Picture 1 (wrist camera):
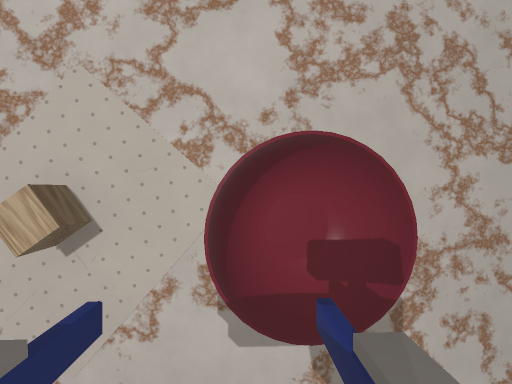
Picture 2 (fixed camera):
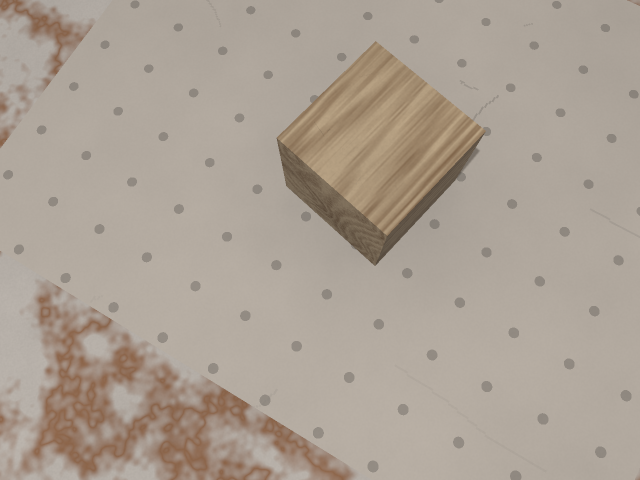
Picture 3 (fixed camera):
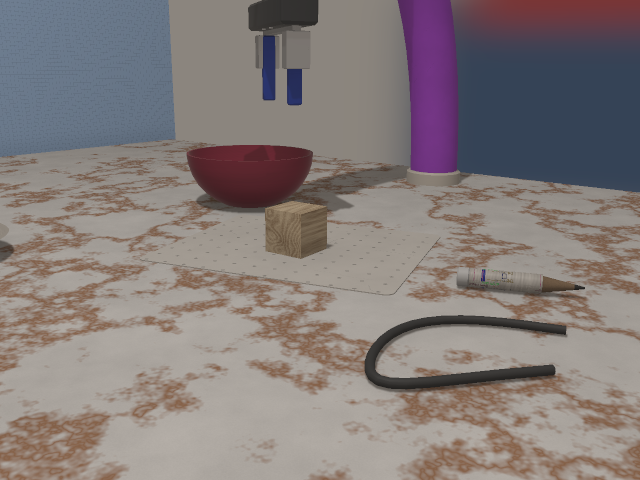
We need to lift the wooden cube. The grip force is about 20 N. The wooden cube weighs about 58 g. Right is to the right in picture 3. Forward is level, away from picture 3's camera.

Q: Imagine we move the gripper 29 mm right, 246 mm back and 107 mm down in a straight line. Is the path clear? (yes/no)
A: no
